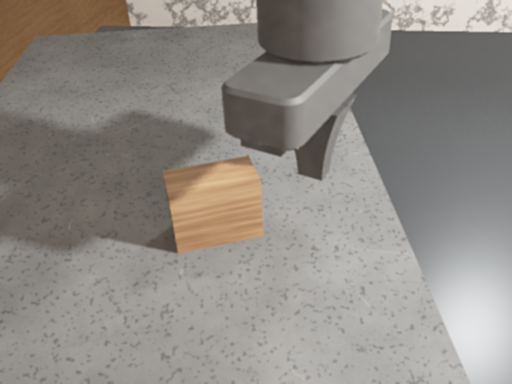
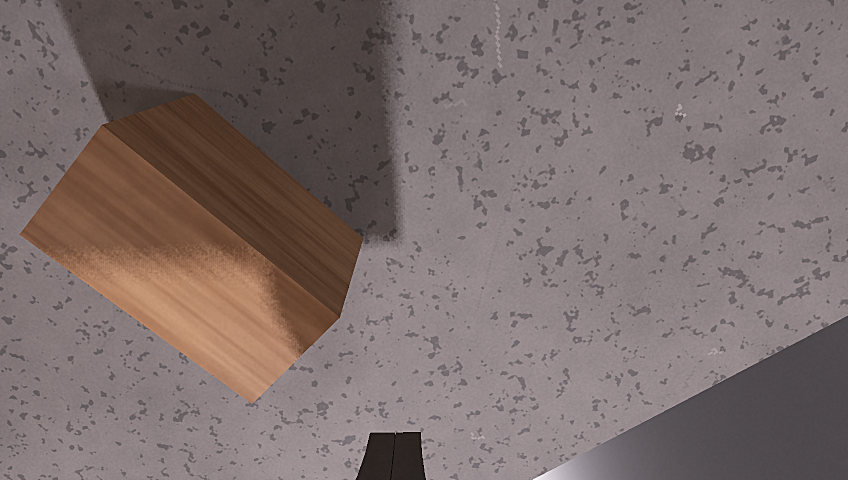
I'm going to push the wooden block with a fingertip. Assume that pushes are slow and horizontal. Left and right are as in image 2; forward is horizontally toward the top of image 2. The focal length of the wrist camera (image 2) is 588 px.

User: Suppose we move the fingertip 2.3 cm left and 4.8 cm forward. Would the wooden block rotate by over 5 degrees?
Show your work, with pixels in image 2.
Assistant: The push goes from [397, 458] to [284, 273].
In image 2, it goes mostly up.
The center of mass is at [221, 236]. Projected to the push's height, it's at [197, 262].
The push's line passes right of the center of mass.
Pushing up, right of the center of mass, turns it counterclockwise.
Answer: Yes.
